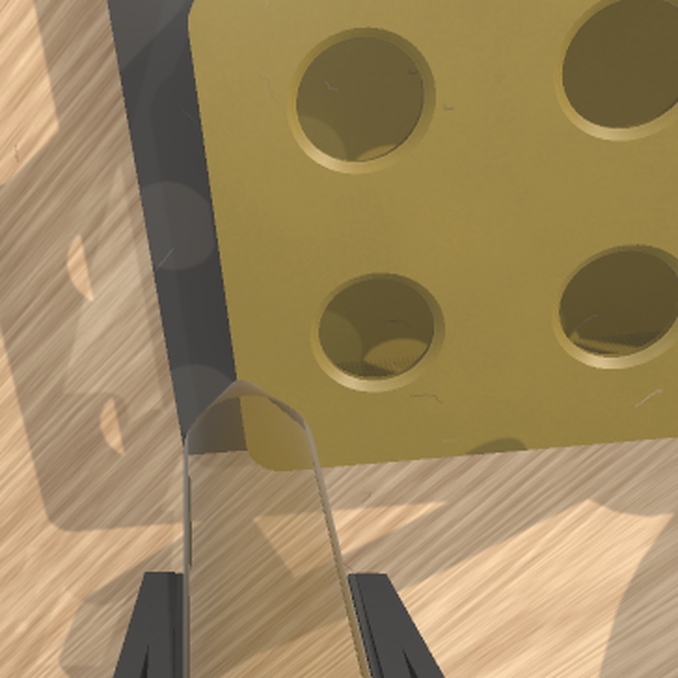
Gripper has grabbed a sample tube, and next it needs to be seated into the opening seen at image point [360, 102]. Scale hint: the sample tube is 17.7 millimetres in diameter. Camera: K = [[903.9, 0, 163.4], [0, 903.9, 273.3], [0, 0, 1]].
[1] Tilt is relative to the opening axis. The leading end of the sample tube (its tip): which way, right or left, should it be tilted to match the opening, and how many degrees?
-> Right, 3°
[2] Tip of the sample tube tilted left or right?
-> Left
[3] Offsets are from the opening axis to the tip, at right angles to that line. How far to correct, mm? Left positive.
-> -26.4 mm
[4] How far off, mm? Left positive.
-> 26.4 mm
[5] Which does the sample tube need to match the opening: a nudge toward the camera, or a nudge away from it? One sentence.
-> It needs a nudge toward the camera.
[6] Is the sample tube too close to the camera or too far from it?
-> Too far
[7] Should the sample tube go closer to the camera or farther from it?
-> Closer
